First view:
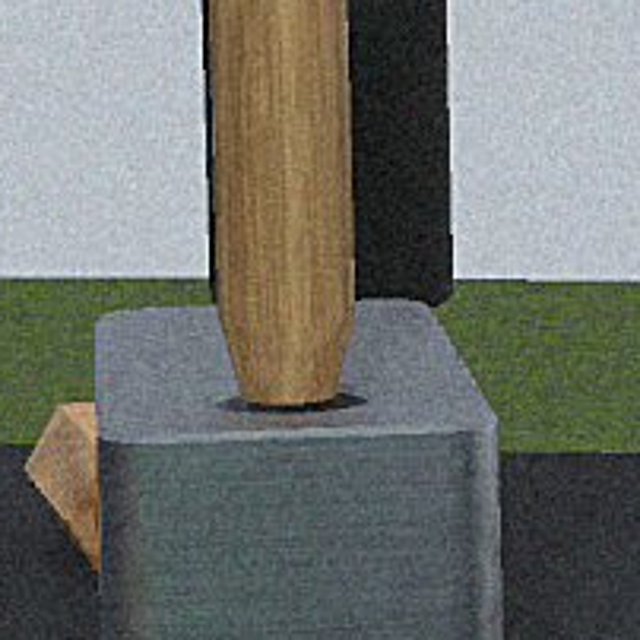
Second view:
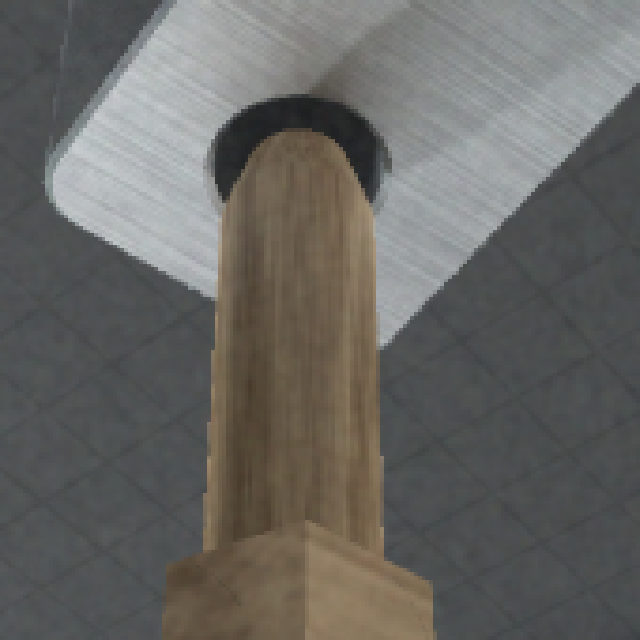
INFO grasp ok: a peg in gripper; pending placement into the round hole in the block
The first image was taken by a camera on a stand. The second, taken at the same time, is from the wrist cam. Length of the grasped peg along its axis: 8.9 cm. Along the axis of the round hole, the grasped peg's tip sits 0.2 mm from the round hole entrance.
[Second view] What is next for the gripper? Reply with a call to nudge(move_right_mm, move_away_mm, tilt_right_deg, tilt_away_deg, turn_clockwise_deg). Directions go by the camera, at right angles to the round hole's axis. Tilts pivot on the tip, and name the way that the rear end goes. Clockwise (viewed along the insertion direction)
nudge(0.0, 0.3, 0, 0, 0)
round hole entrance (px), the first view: [290, 397]
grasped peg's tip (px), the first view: [288, 395]
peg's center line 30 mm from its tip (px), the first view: [280, 81]
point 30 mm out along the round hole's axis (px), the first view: [282, 82]
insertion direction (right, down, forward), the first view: [0.03, 1.00, 0.03]
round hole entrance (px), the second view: [298, 175]
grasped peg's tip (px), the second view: [298, 173]
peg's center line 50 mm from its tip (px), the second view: [292, 596]
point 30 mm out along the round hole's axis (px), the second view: [295, 408]
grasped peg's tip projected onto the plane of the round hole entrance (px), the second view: [298, 172]
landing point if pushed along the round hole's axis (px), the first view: [288, 396]
